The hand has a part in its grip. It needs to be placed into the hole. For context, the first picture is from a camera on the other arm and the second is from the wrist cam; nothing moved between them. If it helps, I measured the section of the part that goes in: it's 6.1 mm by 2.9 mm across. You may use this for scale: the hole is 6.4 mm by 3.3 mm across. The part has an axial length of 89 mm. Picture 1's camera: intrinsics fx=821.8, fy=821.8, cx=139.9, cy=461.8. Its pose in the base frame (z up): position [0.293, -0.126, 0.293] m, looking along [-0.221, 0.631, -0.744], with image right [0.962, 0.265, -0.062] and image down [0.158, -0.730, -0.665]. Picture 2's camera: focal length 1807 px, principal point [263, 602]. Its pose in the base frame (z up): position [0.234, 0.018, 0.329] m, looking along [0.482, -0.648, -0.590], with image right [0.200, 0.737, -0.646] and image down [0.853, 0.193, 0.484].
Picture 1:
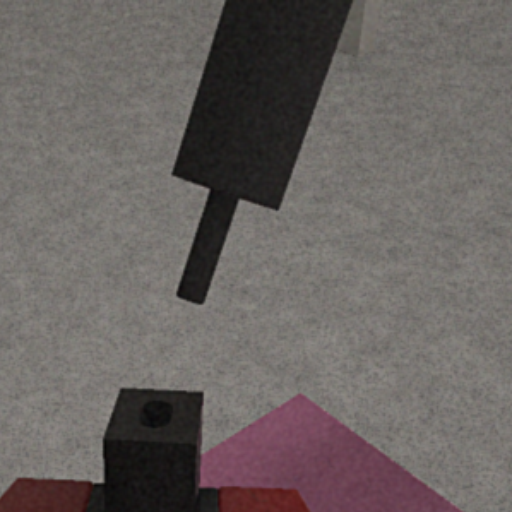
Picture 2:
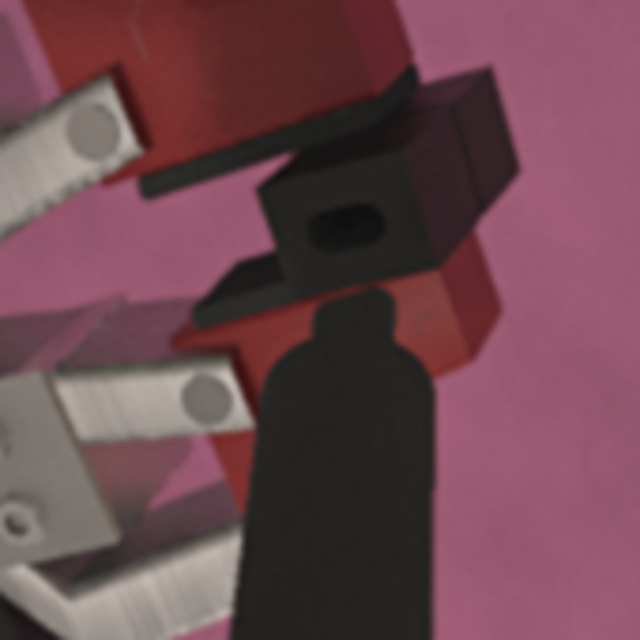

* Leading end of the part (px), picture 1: [189, 298]
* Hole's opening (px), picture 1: [156, 413]
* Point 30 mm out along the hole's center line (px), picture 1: [160, 94]
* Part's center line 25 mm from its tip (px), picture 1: [278, 31]
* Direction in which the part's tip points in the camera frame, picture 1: [-0.30, 0.90, 0.30]
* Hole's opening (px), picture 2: [345, 228]
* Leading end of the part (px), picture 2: [354, 309]
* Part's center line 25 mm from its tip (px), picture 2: [336, 550]
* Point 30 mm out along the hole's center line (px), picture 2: [179, 393]
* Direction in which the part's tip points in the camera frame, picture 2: [0.08, -0.68, 0.73]
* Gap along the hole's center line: 11 mm
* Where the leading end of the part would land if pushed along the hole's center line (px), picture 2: [404, 254]
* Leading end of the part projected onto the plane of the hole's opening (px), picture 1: [186, 399]
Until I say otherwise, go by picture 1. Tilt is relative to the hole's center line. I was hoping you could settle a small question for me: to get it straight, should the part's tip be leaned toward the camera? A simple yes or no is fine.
No
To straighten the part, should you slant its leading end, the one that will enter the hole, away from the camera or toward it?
away
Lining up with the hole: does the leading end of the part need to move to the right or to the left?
Left
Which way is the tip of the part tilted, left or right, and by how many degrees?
Left, 17.0 degrees
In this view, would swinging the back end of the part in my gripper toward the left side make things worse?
No
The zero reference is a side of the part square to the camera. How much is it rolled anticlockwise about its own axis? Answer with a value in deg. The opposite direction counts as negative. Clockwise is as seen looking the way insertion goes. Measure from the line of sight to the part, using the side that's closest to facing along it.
0.4
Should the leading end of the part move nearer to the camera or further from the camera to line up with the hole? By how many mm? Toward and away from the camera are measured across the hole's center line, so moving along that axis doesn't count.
Nearer, 4 mm
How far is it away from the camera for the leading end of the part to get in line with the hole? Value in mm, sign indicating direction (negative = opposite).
-4
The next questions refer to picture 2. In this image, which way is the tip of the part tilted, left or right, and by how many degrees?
Left, 17.0 degrees
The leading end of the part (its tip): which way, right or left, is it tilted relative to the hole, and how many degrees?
Left, 17.0°
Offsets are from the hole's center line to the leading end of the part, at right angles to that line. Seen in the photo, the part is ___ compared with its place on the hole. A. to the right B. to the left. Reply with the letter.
A
